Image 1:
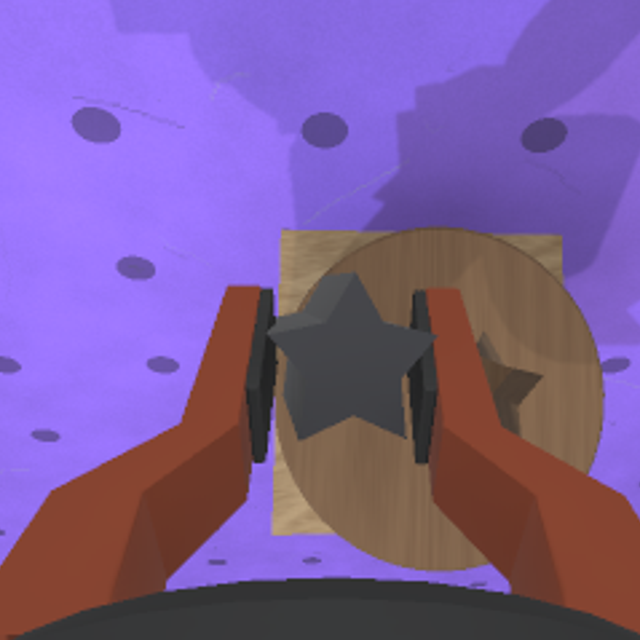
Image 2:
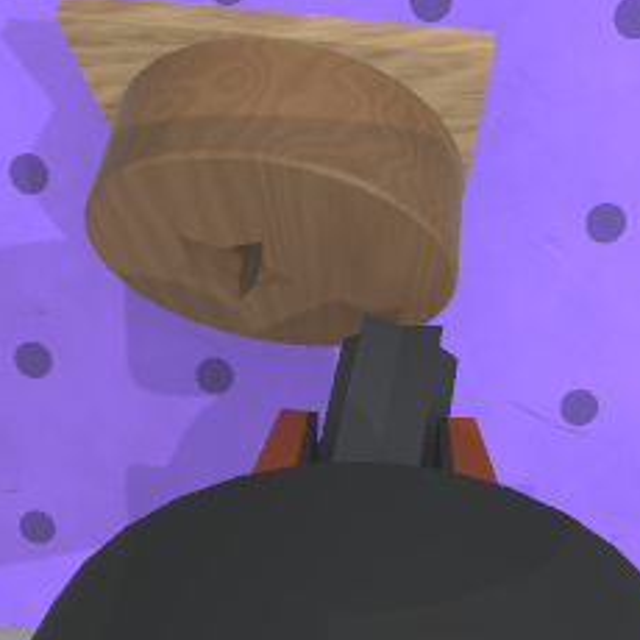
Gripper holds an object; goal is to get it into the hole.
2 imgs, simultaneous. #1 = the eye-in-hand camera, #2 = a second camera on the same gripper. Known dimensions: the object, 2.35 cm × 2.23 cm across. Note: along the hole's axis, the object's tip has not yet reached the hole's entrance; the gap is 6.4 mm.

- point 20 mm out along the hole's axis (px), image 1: [515, 413]
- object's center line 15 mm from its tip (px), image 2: [387, 412]
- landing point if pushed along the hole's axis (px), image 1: [321, 338]
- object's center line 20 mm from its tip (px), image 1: [336, 350]
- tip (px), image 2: [401, 340]
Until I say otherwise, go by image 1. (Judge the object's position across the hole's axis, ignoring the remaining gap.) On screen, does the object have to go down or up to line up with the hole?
Down
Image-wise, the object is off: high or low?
High
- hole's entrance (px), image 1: [485, 395]
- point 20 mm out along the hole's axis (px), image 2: [207, 367]
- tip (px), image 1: [322, 340]
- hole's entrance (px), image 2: [229, 268]
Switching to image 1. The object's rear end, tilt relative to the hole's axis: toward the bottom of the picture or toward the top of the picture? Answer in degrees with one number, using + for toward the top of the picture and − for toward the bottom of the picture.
0
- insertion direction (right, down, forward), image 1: [-0.07, 0.14, 0.99]
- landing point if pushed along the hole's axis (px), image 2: [404, 311]
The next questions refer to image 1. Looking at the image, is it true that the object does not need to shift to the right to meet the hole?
No
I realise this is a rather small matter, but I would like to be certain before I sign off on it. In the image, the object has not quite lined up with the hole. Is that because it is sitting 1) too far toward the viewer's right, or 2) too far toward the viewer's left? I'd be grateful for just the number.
2
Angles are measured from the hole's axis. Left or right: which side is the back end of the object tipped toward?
Right
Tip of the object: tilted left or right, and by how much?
Left by 5°
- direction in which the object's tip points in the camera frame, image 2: [0.18, -0.89, 0.42]
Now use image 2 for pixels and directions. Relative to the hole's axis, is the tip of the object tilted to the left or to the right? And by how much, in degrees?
right, 5 degrees
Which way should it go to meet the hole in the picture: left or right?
Left
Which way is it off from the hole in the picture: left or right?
Right
